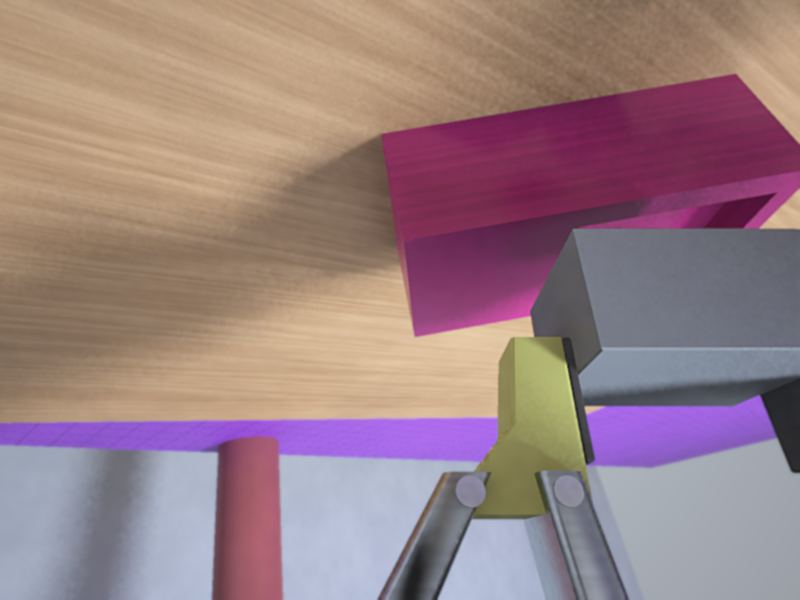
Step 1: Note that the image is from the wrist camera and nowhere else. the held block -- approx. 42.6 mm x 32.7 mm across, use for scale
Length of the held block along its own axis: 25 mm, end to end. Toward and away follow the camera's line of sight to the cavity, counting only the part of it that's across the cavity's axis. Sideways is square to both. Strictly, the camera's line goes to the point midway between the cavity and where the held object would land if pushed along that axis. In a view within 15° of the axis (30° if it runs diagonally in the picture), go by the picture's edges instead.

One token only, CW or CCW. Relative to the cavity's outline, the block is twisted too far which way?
CW
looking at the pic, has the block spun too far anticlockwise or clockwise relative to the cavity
clockwise
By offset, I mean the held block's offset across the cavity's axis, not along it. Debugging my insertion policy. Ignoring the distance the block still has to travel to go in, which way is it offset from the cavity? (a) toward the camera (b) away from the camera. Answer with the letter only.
a
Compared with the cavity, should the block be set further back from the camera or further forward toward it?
Further back
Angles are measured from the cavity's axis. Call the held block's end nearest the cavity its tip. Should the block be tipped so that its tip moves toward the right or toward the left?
Its tip should move toward the left.
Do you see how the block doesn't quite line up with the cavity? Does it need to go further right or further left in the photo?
It needs to go further right.
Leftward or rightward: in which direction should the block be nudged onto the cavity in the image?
Rightward
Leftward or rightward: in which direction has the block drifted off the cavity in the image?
Leftward
